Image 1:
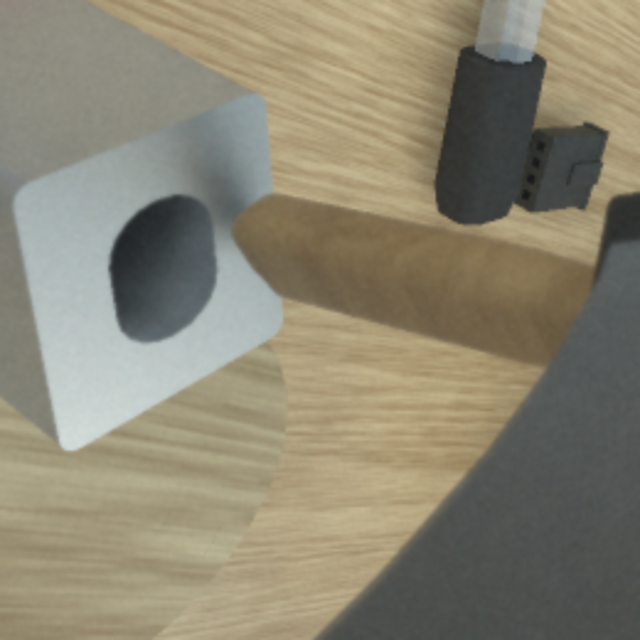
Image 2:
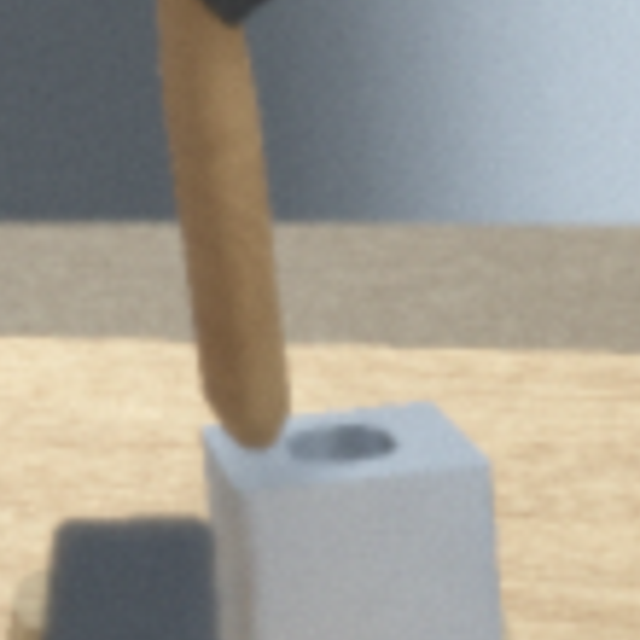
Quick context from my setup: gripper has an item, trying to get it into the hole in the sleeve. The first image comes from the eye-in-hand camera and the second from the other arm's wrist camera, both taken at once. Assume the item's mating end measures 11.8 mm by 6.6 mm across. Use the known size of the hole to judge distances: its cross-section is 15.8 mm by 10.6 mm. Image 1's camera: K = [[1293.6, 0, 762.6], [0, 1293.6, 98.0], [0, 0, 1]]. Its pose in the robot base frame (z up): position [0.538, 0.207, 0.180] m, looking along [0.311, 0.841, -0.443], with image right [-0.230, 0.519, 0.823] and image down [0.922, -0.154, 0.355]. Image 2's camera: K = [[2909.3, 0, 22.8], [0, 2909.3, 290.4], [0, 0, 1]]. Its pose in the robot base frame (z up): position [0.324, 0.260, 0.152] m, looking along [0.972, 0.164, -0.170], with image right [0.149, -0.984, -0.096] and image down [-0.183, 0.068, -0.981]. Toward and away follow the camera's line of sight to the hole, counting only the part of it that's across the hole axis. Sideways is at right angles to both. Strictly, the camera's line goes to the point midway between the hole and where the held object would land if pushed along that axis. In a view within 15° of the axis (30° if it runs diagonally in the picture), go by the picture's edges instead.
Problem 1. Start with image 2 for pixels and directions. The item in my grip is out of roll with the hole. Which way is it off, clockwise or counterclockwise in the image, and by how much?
Counterclockwise, by 17°.

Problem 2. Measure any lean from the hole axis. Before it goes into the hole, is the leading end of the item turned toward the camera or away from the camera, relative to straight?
away

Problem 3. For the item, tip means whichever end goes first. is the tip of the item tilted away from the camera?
yes

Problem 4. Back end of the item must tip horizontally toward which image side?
Right

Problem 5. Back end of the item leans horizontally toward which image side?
Left

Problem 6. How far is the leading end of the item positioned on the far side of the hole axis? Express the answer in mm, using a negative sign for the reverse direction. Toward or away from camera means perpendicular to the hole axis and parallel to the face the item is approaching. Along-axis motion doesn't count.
-1

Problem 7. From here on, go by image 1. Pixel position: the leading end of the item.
[255, 239]

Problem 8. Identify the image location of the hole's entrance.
[165, 269]

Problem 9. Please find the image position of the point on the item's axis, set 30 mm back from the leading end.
[485, 295]

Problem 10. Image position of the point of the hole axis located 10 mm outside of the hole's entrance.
[233, 315]

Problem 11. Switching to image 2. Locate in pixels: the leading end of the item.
[251, 435]

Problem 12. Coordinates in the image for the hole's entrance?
[339, 443]

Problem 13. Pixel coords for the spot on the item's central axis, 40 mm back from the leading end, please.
[204, 55]

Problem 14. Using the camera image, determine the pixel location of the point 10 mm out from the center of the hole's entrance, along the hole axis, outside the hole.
[331, 344]

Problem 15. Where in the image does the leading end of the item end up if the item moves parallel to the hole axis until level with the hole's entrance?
[252, 452]

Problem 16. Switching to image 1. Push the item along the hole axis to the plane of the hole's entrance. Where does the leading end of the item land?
[244, 232]

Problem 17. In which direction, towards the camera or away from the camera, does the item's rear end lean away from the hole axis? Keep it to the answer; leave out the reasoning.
towards

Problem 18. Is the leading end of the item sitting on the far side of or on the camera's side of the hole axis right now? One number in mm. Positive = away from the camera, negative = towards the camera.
+5

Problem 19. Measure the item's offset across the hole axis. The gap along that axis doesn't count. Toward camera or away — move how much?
5 mm toward the camera.
